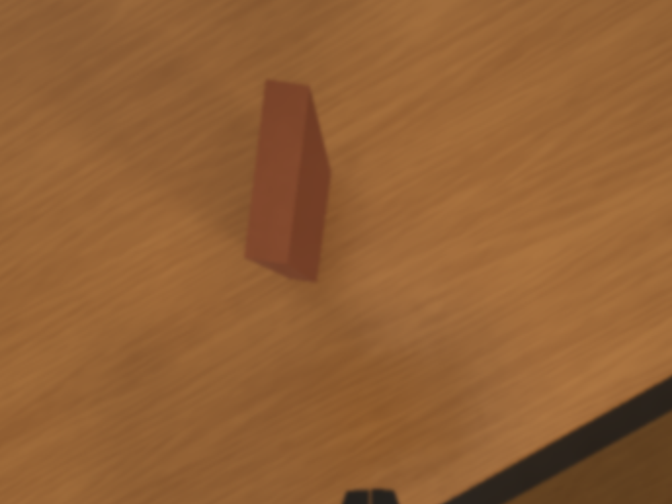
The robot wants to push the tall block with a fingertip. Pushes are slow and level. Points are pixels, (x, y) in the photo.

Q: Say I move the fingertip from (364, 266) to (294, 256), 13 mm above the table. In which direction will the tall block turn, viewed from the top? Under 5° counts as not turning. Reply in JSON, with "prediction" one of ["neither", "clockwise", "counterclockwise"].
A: {"prediction": "clockwise"}
